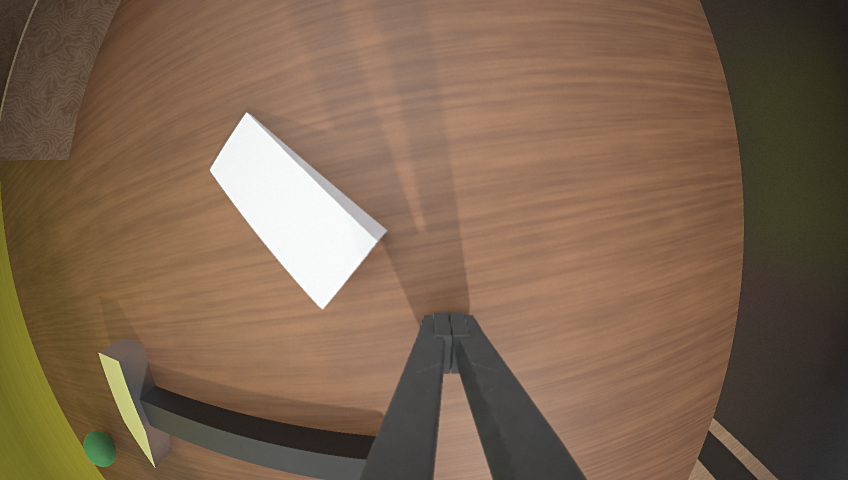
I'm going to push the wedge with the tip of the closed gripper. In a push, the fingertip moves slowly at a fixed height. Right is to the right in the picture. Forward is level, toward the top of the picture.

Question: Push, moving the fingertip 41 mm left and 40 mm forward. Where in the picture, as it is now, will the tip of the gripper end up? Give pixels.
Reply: (357, 245)

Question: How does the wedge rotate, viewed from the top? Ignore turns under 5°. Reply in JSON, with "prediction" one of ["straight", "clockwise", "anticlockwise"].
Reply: {"prediction": "straight"}

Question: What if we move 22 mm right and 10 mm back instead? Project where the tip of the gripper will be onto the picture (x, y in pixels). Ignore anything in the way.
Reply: (493, 347)

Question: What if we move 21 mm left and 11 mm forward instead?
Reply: (402, 307)

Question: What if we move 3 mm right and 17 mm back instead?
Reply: (453, 360)
